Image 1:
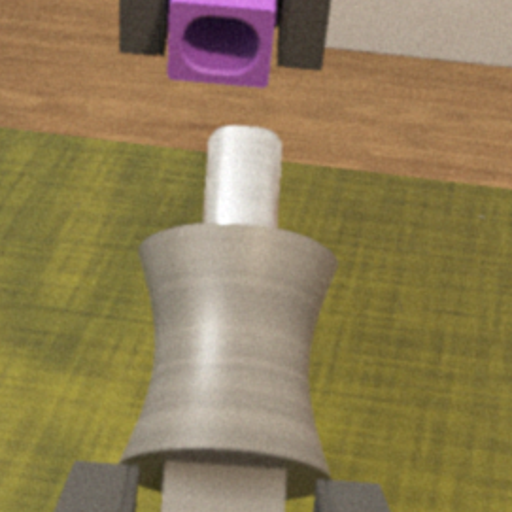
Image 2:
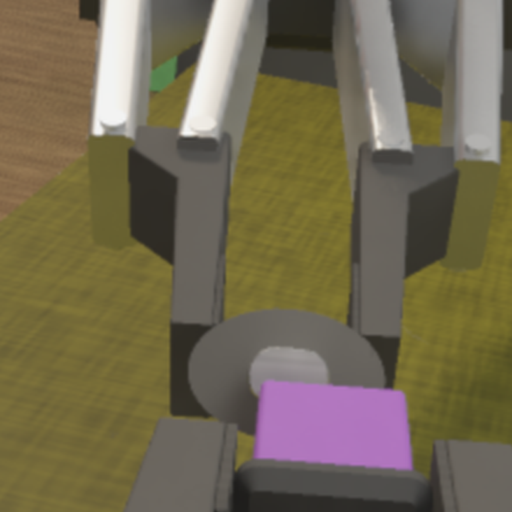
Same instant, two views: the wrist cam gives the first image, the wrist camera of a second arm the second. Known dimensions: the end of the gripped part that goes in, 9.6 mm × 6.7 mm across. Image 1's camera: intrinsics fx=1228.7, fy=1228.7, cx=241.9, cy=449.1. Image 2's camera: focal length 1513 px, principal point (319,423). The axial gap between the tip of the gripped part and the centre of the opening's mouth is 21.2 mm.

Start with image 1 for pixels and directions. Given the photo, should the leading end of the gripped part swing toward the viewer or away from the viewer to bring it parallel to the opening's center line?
away
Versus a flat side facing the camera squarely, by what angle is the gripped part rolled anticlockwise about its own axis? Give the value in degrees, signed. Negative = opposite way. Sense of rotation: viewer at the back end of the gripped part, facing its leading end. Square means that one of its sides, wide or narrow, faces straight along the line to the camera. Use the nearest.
-1
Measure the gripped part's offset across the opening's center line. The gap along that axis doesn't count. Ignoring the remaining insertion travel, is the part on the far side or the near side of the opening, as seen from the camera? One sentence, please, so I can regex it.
It is on the far side.
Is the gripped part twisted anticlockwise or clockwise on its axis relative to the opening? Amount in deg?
0 degrees
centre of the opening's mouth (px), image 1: (220,45)
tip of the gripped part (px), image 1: (245,141)
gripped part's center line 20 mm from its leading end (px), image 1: (237,273)
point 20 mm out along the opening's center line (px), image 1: (213,117)
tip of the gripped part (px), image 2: (288,377)
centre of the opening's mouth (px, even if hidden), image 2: (328,438)
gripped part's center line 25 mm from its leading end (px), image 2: (286,375)
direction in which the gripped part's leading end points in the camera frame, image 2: [0.03, 0.04, -1.00]
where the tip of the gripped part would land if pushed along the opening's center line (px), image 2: (283,457)
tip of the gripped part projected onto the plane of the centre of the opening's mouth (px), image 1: (250,64)
